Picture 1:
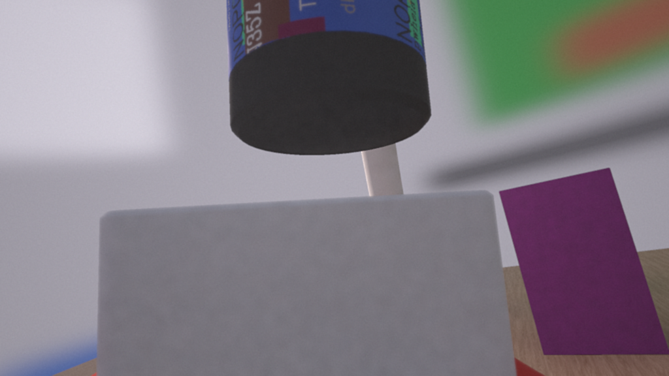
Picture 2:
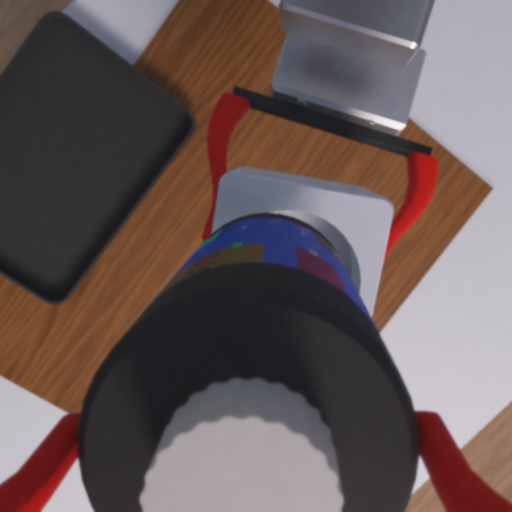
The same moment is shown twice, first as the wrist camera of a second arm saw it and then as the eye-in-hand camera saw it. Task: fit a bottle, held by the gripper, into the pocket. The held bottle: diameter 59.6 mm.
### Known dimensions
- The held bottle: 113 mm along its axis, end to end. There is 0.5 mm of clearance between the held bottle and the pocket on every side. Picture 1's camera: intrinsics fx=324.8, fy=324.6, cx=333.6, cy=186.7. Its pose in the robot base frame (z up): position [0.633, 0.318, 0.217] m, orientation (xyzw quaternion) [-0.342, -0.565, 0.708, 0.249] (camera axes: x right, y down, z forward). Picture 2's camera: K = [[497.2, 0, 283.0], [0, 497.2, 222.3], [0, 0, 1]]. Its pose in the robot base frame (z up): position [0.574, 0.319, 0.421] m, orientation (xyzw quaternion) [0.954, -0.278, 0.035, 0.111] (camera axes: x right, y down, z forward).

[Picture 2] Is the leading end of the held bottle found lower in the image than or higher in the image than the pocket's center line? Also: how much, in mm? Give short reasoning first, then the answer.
Leading end at (267, 291), pocket at (288, 281)
Gap along the axis ≈ 23.1 mm
Pushed straight in, it lands at (269, 275)
Its miss has a component of 6.2 px toward the top of the picture
Scale that way ≈ 2.33 px/mm
Offset = 6.2 / 2.33 = 2.7 mm
Answer: 2.7 mm higher
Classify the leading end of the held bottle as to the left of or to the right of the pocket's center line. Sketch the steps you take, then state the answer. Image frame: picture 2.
Leading end at (267, 291), pocket at (288, 281)
Gap along the axis ≈ 23.1 mm
Pushed straight in, it lands at (269, 275)
Its miss has a component of 19.3 px left
Scale that way ≈ 2.39 px/mm
Offset = 19.3 / 2.39 = 8.1 mm
Answer: Left
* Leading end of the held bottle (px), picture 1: (331, 134)
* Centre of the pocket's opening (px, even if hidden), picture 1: (308, 211)
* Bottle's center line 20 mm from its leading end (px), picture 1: (327, 73)
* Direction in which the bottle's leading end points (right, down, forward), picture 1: [0.07, 0.99, -0.12]
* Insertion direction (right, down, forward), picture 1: [0.07, 0.99, -0.12]
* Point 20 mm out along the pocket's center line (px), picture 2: (288, 295)
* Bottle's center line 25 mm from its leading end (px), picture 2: (264, 313)
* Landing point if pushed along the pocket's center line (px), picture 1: (336, 209)
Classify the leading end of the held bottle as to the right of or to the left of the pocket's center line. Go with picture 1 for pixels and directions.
Right
